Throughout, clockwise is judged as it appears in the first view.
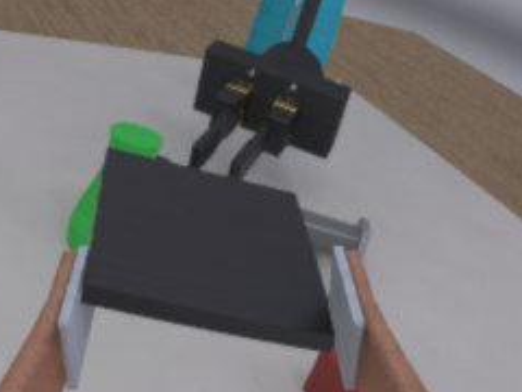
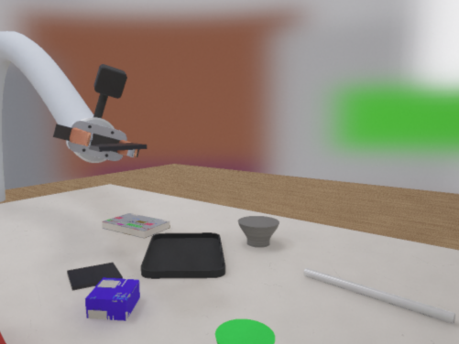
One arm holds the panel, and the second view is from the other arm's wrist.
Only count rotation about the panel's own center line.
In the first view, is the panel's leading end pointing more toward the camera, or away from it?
Away
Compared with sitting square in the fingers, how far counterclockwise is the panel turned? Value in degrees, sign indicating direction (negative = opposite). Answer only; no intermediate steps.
-17
